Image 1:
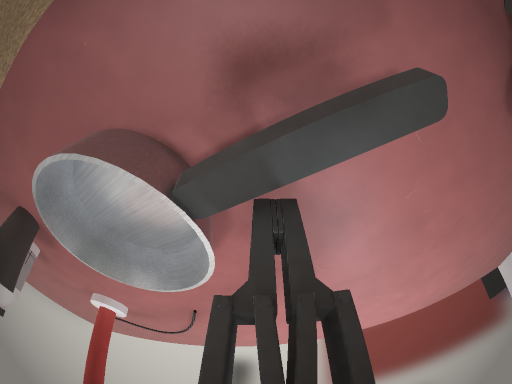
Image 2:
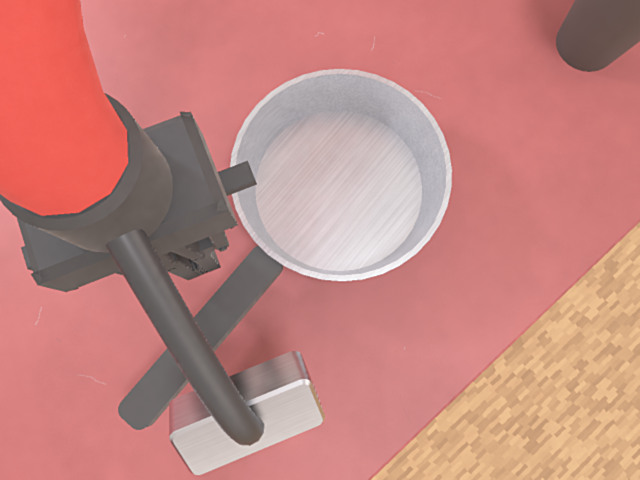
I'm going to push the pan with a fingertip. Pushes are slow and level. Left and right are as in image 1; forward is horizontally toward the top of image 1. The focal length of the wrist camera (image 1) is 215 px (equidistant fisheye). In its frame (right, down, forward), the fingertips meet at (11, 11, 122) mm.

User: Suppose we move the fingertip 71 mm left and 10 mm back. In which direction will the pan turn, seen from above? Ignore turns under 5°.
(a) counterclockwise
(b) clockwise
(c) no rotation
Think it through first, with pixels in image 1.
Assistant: The push goes from (274, 211) to (161, 221).
In image 1, it goes mostly left.
The center of mass is at (134, 211). Projected to the push's height, it's at (128, 222).
The push's line passes through the center of mass.
Pushing left, through the center of mass, slides it with almost no turn.
Answer: c
